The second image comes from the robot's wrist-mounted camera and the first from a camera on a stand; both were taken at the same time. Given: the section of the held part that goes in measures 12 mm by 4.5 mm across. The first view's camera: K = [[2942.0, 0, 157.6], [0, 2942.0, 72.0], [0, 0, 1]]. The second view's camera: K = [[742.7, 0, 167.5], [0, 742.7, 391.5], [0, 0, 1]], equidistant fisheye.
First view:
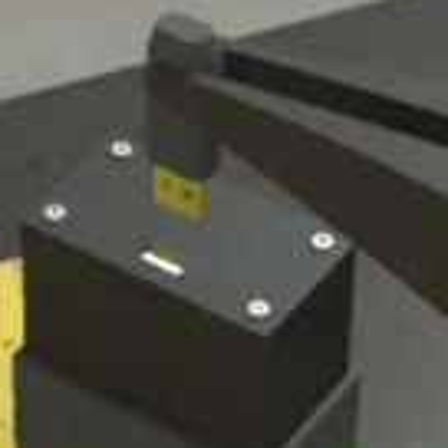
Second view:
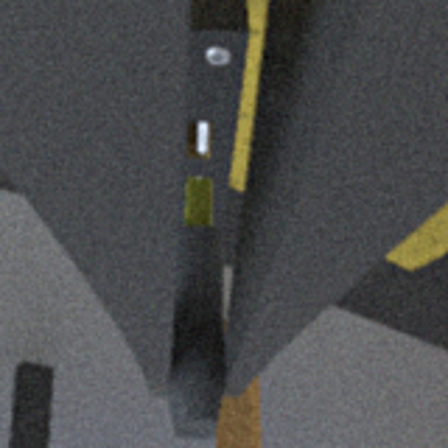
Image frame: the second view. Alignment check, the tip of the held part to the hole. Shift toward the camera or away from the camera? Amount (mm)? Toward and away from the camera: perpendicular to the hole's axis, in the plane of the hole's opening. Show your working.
The second view: tip at (197, 194), hole at (198, 140)
The first view: tip at (182, 204), hole at (164, 258)
Let g be the gap along the axis, d the offset away from the second view's camera, and s the offset to the right in the second view
s ≈ -0.4 mm
In the second view it looks 10.6 mm out along the axis: 0.76 g + 0.64 d = 10.6
In the first view it looks 3.8 mm across the axis (right is positive): -0.86 d - 0.51 s = 3.8
Solving: g = 17.5 mm, d = -4.2 mm
Answer: Away, 4.2 mm
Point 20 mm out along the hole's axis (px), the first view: (165, 189)
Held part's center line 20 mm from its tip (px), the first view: (183, 132)
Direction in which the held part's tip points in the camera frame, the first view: [0.00, 0.79, 0.62]
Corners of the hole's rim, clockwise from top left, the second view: (188, 121), (212, 121), (209, 159), (186, 158)
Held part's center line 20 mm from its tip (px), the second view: (196, 283)
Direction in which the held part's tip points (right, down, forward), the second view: [0.03, -0.94, 0.34]
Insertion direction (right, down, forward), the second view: [0.01, -0.94, 0.35]
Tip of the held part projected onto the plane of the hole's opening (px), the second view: (196, 127)
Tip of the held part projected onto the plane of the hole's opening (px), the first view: (181, 264)
